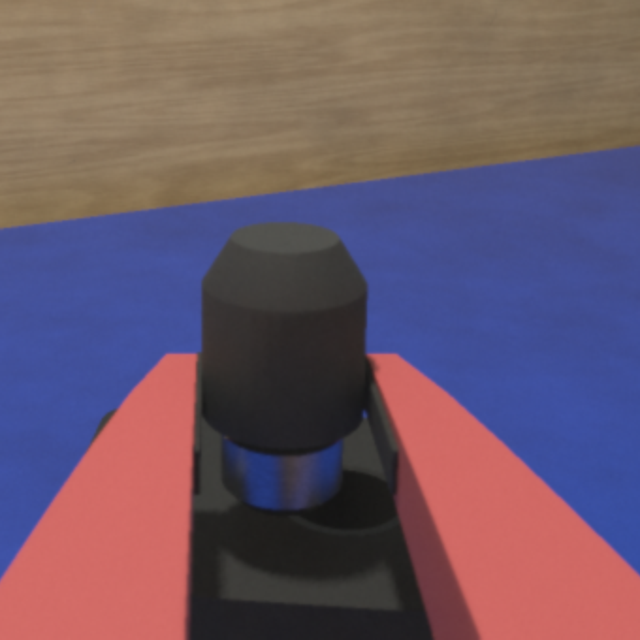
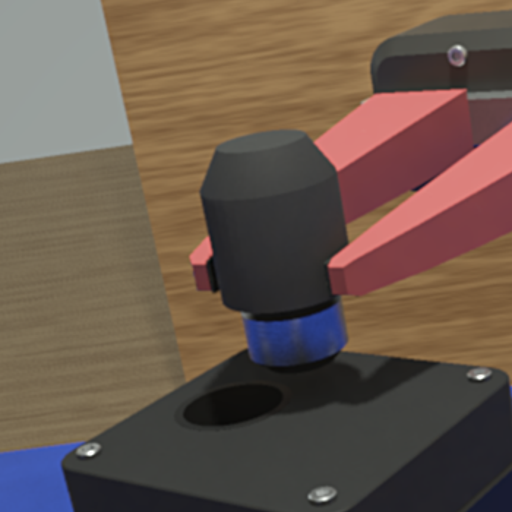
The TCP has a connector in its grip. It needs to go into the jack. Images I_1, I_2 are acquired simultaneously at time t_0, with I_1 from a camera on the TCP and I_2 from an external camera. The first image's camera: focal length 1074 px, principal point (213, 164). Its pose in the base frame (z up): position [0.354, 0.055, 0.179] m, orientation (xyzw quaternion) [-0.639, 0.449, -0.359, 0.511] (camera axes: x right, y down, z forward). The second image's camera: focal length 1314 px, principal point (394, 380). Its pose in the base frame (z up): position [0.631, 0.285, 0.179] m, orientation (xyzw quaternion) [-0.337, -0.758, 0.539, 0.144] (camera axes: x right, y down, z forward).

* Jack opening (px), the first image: (343, 498)
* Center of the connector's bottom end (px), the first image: (281, 493)
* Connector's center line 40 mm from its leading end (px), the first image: (284, 246)
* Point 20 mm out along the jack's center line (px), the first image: (346, 385)
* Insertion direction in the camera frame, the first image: [0.00, 0.98, 0.22]
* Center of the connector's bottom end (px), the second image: (301, 359)
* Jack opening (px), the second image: (233, 404)
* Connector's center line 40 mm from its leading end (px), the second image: (262, 149)
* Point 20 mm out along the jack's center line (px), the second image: (212, 304)
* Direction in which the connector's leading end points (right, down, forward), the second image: [0.15, 0.91, 0.38]
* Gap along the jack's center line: 6.0 mm
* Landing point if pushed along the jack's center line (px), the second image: (307, 389)
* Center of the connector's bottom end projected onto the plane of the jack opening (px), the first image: (280, 528)

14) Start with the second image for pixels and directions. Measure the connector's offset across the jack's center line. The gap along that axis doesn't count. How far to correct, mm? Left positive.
14.1 mm

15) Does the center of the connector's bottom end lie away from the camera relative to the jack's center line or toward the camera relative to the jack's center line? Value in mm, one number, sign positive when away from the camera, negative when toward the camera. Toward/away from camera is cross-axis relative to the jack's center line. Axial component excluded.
0.6
